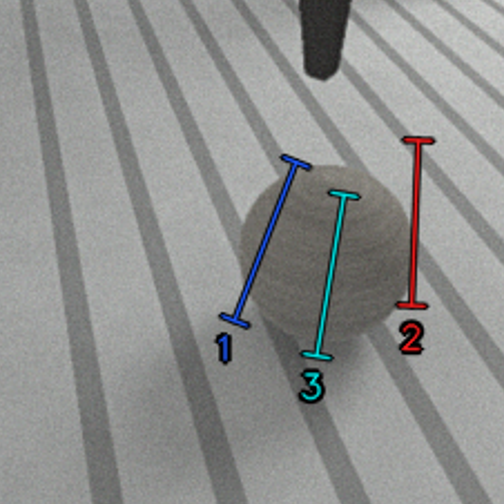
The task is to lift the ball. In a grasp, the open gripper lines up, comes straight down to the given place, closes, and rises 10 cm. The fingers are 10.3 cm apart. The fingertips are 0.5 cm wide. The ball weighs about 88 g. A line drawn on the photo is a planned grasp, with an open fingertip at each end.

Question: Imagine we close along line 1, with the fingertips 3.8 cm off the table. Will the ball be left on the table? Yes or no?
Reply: Yes
